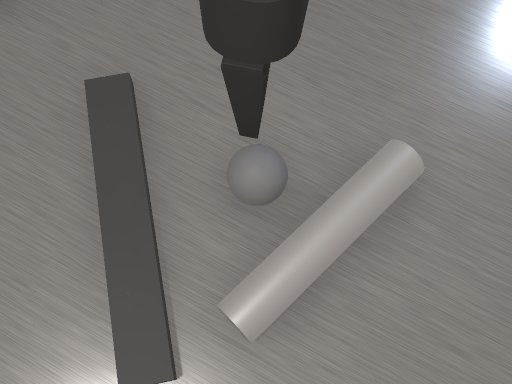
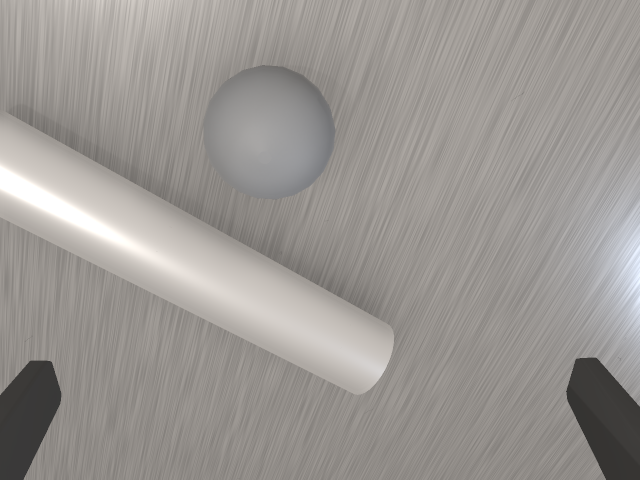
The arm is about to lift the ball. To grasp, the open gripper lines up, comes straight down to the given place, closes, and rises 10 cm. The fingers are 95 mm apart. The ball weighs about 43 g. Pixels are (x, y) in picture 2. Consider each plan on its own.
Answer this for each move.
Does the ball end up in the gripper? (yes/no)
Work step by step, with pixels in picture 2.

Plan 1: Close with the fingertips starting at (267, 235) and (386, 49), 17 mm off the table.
Way in: clear.
The fingers overlap it by 28 mm from their tips.
They meet a corner or a slope.
That's too steep for friction to hold.
Answer: no

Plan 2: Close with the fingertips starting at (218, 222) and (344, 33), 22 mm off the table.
Way in: clear.
The fingers overlap it by 30 mm from their tips.
Width at the pads: 51 mm
Once gripped, the pads press on it head-on.
Weight: about 43 g
Center of mass: (269, 133), 3 mm horizontally from the middle of where it's gripped
The pads can hold that.
Answer: yes

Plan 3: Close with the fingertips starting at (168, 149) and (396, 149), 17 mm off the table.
Way in: clear.
The fingers overlap it by 34 mm from their tips.
Width at the pads: 50 mm
Once gripped, the pads press on it about 10° from head-on.
Weight: about 43 g
Center of mass: (269, 133), 10 mm horizontally from the middle of where it's gripped
The pads can hold that.
Answer: yes

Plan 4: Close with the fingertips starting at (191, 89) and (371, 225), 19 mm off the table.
Way in: clear.
The fingers overlap it by 32 mm from their tips.
Width at the pads: 51 mm
Once gripped, the pads press on it about 5° from head-on.
Weight: about 43 g
Center of mass: (269, 133), 7 mm horizontally from the middle of where it's gripped
The pads can hold that.
Answer: yes

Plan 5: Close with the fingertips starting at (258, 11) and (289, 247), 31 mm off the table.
Way in: clear.
The fingers overlap it by 21 mm from their tips.
Width at the pads: 49 mm
Once gripped, the pads press on it about 10° from head-on.
Weight: about 43 g
Center of mass: (269, 133), 2 mm horizontally from the middle of where it's gripped
The pads can hold that.
Answer: yes
